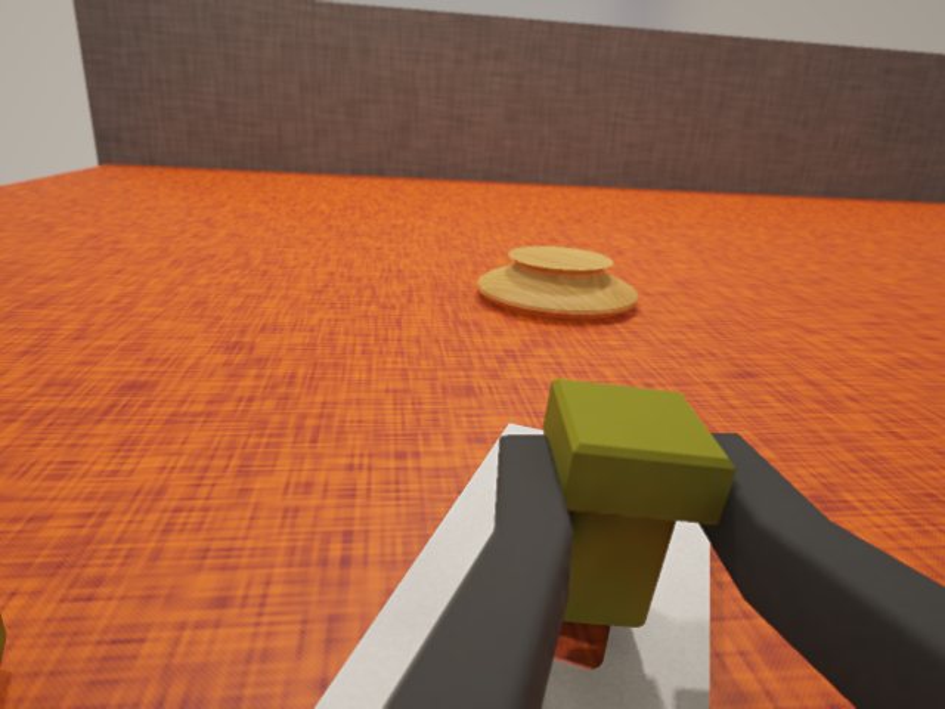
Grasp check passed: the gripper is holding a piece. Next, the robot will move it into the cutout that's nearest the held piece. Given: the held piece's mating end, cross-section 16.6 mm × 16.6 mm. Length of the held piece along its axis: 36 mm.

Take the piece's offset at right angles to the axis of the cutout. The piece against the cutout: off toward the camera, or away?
away
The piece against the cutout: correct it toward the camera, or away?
toward the camera
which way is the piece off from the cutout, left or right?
right
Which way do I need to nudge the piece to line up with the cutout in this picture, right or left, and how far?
Left, 4.7 mm
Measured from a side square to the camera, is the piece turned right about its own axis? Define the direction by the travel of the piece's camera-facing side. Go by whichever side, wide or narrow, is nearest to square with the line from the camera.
Yes
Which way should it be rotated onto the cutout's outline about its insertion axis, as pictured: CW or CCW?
CW
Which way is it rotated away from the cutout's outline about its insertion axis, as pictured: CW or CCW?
CCW
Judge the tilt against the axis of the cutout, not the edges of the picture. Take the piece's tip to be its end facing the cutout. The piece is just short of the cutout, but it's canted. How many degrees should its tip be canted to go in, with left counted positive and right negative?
-4.1°
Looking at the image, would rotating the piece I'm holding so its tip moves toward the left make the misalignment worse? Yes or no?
Yes
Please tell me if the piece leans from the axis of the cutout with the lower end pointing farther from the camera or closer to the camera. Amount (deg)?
Farther, 0.2°
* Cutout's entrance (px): (558, 620)
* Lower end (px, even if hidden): (590, 591)
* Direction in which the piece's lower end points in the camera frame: [-0.12, 0.92, 0.38]
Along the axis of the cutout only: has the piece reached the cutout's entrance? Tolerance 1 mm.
No
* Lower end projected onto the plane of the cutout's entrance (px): (586, 614)
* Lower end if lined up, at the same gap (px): (562, 596)
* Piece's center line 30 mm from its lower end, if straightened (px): (614, 442)
